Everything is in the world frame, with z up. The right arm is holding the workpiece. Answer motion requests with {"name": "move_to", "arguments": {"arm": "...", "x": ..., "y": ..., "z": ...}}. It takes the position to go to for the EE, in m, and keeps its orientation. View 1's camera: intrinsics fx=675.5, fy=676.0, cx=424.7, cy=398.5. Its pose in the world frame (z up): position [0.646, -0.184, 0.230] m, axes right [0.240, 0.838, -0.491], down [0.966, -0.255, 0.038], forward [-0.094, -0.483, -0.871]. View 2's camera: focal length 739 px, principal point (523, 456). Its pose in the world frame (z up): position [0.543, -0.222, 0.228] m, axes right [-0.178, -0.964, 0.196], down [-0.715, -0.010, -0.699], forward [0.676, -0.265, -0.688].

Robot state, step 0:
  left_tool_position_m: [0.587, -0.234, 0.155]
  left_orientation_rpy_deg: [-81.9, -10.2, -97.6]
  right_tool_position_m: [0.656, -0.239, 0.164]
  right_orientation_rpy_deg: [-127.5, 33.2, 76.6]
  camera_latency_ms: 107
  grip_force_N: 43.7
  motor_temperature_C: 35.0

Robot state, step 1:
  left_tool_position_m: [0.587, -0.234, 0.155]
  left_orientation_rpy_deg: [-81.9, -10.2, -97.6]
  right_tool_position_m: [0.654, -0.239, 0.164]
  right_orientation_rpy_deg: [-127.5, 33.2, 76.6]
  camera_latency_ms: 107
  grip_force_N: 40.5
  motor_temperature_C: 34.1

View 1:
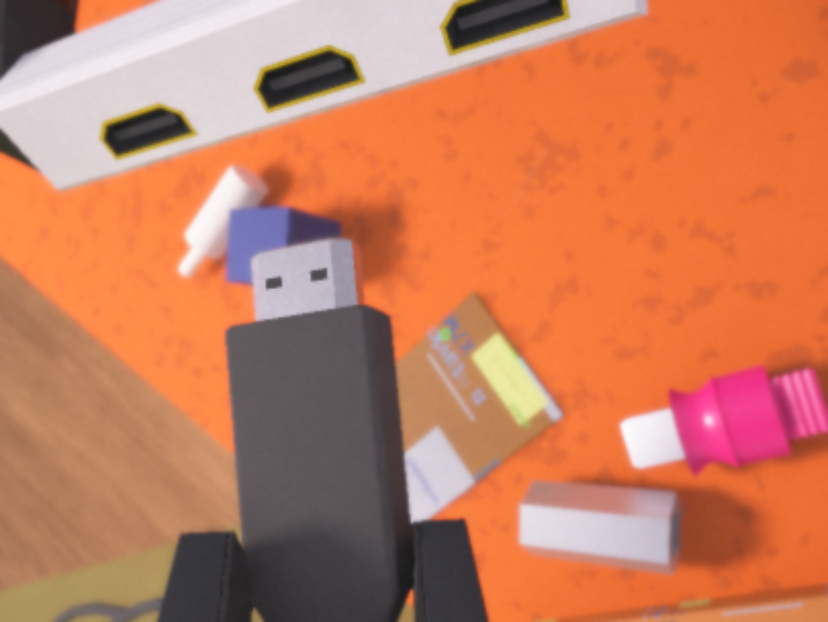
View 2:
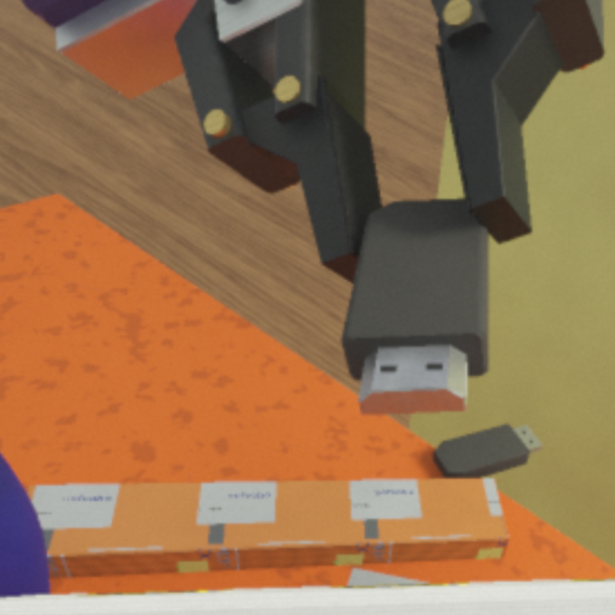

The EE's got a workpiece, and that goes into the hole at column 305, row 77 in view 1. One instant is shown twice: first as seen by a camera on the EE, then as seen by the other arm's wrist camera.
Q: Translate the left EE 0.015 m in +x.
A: {"name": "move_to", "arguments": {"arm": "left", "x": 0.602, "y": -0.234, "z": 0.155}}
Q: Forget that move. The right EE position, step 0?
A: [0.656, -0.239, 0.164]
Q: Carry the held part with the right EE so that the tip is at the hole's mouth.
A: {"name": "move_to", "arguments": {"arm": "right", "x": 0.629, "y": -0.236, "z": 0.158}}
